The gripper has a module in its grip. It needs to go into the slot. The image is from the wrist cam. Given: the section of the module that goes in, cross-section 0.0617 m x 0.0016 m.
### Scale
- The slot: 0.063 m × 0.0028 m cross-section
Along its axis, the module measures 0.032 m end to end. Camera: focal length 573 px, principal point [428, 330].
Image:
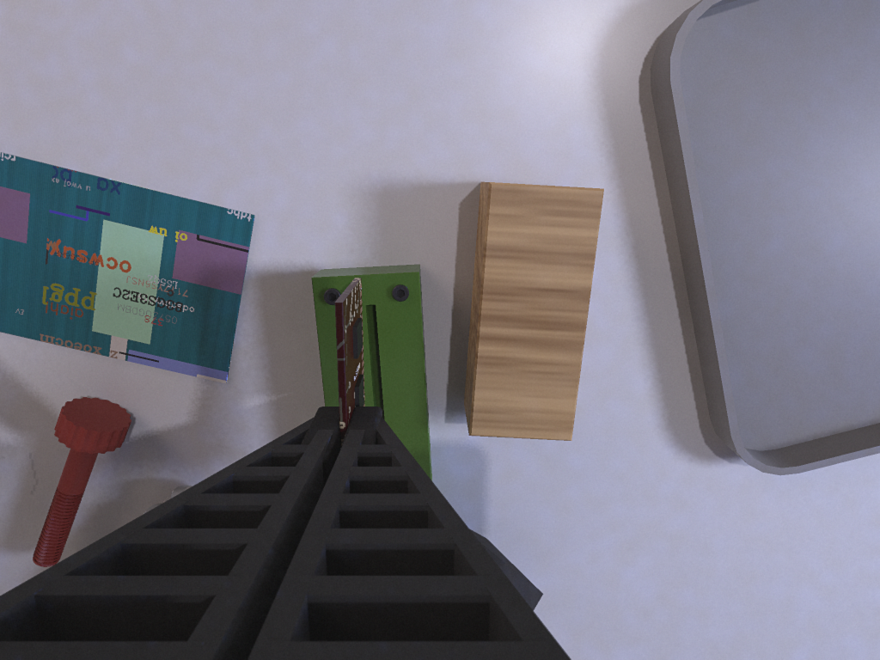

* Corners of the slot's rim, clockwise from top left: [365, 305], [375, 304], [391, 504], [382, 505]
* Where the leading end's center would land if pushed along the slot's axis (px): [367, 375]
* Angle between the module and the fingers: 1 deg
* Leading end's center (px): [361, 394]
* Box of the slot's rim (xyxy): [365, 304, 391, 505]
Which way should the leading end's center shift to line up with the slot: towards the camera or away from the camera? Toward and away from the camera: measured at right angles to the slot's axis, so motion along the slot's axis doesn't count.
Away
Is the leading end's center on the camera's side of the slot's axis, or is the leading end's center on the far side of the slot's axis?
Camera's side
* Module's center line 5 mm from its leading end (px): [359, 400]
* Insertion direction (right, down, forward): [0.00, -0.25, 0.97]
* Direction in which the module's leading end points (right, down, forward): [0.00, -0.24, 0.97]
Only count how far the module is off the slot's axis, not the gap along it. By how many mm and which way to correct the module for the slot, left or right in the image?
6 mm right
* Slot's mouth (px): [379, 409]
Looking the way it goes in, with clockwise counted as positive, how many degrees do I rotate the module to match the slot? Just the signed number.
-3
